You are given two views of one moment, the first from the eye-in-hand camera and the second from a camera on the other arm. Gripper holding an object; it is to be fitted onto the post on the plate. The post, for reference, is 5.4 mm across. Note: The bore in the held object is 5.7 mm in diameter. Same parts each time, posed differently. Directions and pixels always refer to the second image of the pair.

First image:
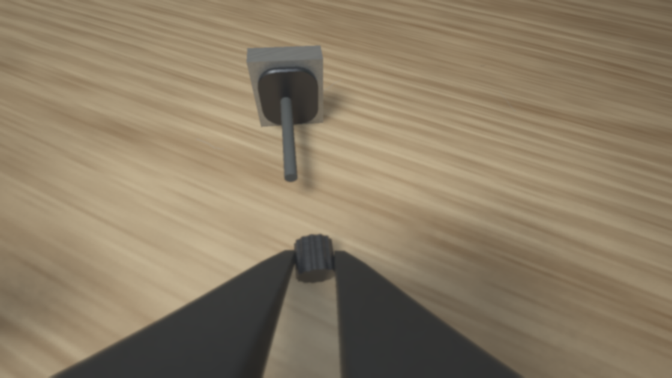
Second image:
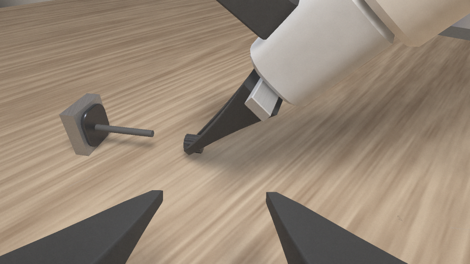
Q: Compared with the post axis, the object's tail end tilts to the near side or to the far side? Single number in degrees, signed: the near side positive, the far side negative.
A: 0

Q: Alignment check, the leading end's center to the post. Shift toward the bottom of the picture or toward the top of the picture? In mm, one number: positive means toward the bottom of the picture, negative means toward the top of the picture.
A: -3.8

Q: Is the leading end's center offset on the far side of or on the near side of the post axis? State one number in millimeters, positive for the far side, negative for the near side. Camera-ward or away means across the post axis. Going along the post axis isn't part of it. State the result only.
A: 11.0
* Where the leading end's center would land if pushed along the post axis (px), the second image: x=157, y=139

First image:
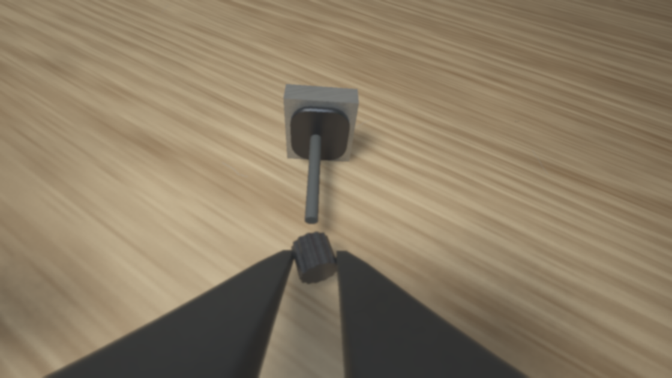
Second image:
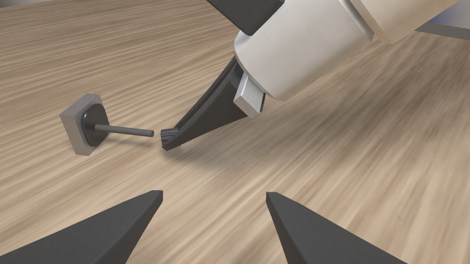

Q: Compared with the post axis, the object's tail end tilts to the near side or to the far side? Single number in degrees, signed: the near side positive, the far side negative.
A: -13

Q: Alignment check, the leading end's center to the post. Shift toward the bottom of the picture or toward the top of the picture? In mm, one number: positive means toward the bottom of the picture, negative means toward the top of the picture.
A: -2.9

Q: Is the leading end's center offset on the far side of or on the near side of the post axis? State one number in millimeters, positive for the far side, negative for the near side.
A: 2.1
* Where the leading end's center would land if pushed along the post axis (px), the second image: x=153, y=137

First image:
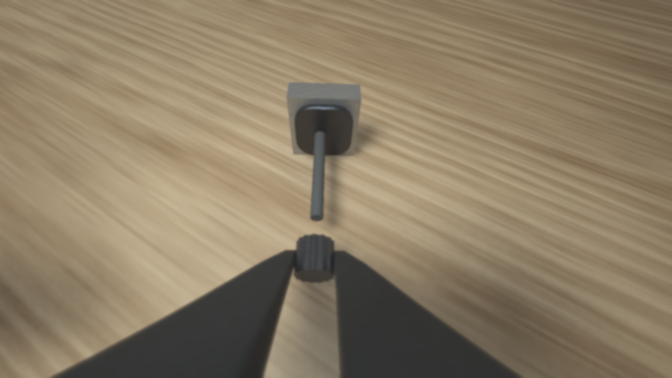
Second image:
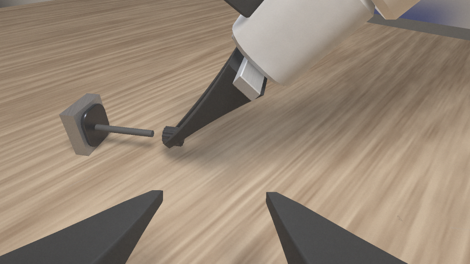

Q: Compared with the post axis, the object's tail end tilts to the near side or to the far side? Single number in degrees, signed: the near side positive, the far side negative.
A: 0

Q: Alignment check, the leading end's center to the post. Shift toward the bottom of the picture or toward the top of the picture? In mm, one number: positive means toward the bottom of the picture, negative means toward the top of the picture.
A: 0.0

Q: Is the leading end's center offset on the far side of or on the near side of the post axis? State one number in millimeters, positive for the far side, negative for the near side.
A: 0.0
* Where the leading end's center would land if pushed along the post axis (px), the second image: x=152, y=133

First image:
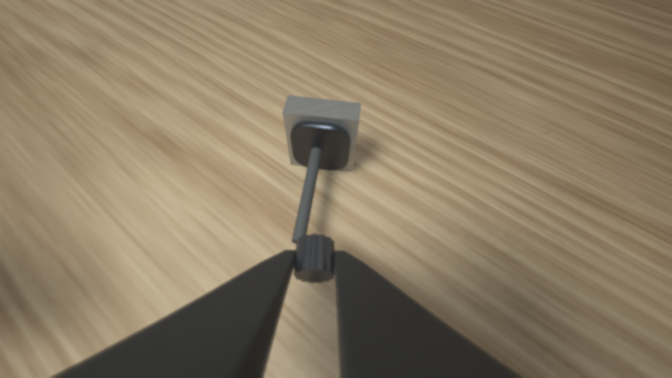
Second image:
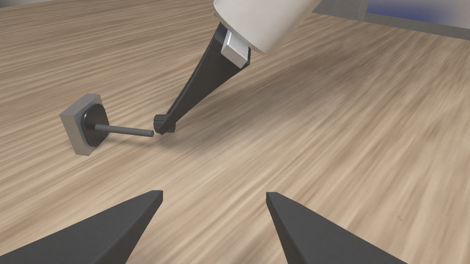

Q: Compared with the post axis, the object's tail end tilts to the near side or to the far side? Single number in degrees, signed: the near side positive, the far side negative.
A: -3

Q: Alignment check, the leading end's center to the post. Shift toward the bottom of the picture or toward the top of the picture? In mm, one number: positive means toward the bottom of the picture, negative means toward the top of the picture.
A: 8.2

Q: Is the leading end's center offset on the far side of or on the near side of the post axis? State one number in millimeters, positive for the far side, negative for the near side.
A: 2.9
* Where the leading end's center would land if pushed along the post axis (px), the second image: x=155, y=123
